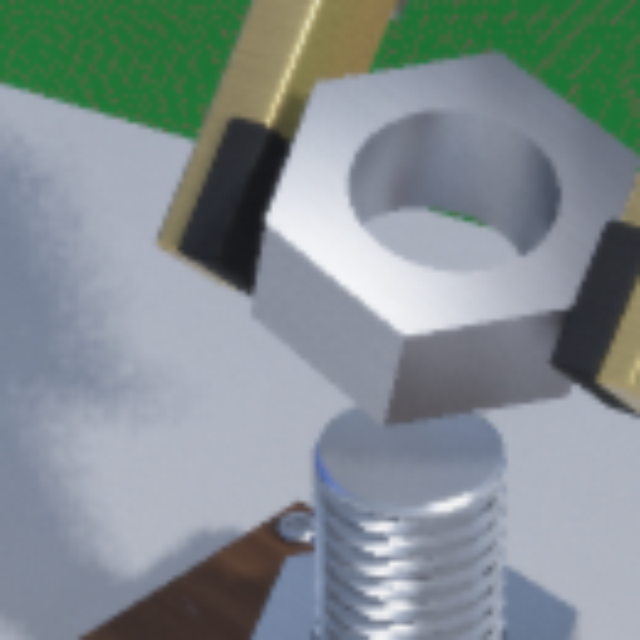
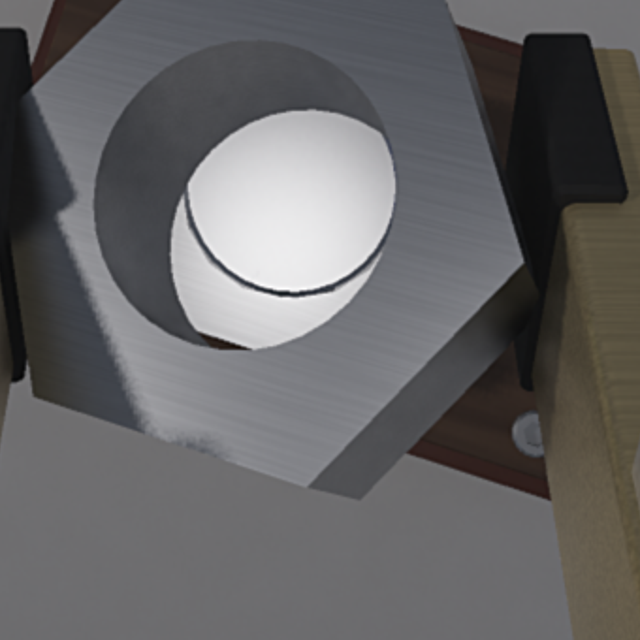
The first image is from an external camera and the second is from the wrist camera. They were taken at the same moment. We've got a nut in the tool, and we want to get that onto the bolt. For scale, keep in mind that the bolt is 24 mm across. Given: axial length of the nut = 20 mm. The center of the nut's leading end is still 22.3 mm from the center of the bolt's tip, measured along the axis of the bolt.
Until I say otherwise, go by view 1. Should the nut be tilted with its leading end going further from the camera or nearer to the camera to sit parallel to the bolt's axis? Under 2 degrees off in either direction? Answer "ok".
nearer

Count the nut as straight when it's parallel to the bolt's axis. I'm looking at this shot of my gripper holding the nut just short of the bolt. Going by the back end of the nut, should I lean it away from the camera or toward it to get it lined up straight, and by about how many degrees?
Away from the camera, 16°

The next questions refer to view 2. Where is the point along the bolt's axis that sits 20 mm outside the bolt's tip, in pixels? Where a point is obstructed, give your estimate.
x=293, y=173

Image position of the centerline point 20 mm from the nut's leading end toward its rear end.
x=242, y=190

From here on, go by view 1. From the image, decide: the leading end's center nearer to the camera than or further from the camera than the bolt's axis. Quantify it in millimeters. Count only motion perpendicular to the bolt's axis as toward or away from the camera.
further, 5.7 mm

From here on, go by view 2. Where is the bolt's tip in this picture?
x=291, y=184

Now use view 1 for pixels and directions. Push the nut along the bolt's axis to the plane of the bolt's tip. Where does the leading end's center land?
x=428, y=420

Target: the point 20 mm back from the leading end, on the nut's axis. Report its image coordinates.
x=452, y=191

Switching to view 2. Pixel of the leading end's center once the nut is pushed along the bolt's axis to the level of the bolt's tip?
x=297, y=243

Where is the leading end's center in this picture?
x=300, y=241

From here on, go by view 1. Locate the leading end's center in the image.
x=429, y=286

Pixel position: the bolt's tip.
x=409, y=449
